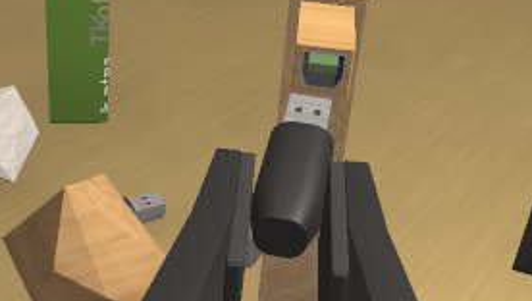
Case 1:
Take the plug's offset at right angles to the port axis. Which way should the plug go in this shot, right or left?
It should go right.
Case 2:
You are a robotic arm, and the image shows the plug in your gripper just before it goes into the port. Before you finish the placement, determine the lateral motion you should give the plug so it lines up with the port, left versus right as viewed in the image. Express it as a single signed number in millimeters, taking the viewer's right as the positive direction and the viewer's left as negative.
+2 mm
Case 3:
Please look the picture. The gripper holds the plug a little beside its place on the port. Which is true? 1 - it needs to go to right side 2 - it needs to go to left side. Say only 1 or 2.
1
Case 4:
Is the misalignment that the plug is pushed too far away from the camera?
No
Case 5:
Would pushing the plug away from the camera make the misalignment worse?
No
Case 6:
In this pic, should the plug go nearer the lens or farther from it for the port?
Farther
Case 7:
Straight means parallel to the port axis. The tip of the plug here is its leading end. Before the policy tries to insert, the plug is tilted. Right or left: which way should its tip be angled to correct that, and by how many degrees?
Left, 4.9 degrees
